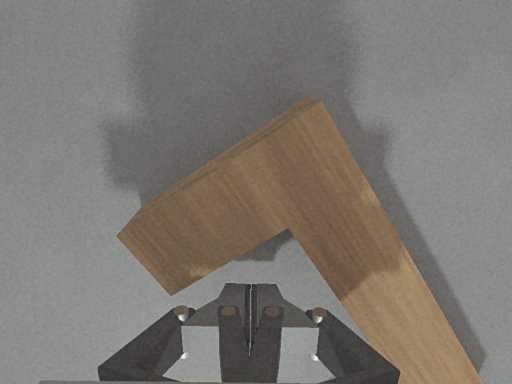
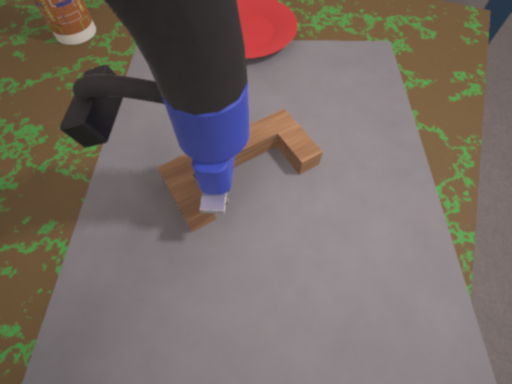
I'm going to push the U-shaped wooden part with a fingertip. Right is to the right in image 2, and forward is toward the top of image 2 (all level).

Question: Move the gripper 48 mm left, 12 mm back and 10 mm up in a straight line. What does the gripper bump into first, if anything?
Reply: The U-shaped wooden part
